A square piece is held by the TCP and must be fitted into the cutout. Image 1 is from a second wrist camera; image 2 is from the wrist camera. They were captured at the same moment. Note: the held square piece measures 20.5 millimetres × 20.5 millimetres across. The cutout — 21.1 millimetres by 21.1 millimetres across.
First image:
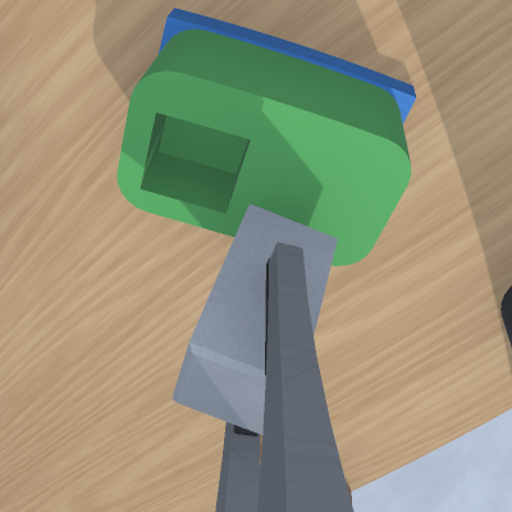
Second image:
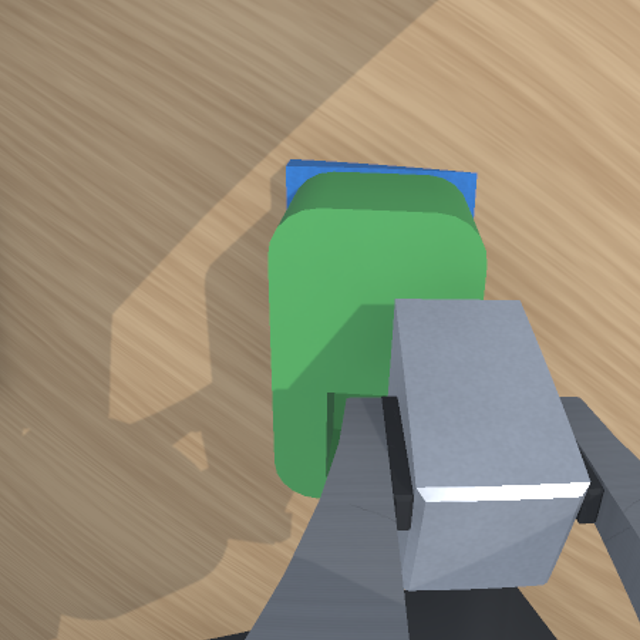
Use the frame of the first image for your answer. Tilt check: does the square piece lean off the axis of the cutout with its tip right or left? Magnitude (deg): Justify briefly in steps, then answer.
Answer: Tip at (281, 249)
30 mm back along its center line: (246, 349)
If it were straight, that would be at (268, 348)
The difference has a component of 20.5 px left
At about 5.12 px/mm, that's 20.5 / 5.12 = 4.0 mm
Its tail end leans asin(4.0 / 30) = 8° that way, so its tip points right
Final answer: 8 deg right
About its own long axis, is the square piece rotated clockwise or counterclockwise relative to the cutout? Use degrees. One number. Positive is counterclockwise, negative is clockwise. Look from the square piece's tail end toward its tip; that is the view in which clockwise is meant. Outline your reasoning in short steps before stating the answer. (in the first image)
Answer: Across its tip, its midline runs from (244, 234) to (317, 264)
Matched to the cutout, that would run from (244, 234) to (317, 264)
So it's rolled about 0°
Final answer: 0
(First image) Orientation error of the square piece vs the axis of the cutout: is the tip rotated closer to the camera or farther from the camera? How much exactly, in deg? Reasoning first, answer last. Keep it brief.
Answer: If it were straight, the square piece would be seen about 40° from end-on
It's seen about 43° from end-on
Its tail end leans 43 - 40 = 3° farther from the camera, so its tip points closer to the camera
Final answer: 3 deg closer
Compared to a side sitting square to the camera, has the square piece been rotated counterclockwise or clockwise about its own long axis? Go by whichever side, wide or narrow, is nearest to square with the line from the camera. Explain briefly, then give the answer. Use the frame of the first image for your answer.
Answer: Across its tip, its midline runs from (244, 234) to (317, 264)
Square to the camera, that would run from (243, 236) to (318, 262)
So it's rolled about 3° clockwise
Final answer: Clockwise
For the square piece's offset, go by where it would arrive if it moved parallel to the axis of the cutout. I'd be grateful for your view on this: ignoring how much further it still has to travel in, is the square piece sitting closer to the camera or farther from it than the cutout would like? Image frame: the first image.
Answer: farther
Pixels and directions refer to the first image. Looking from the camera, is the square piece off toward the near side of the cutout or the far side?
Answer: Far side
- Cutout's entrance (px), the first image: (192, 165)
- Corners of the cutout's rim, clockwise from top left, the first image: (156, 112), (250, 139), (226, 213), (140, 189)
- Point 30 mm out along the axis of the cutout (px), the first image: (160, 251)
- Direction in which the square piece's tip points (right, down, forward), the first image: [0.24, -0.71, 0.66]
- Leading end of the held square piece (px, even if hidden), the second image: (450, 347)
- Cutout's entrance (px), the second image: (379, 440)
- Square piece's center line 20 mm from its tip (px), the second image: (468, 428)
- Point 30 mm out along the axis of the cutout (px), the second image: (372, 550)
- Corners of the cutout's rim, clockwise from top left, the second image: (327, 392), (438, 398), (427, 483), (325, 477)
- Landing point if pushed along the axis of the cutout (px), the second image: (448, 330)
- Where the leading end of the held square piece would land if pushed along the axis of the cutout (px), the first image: (283, 232)
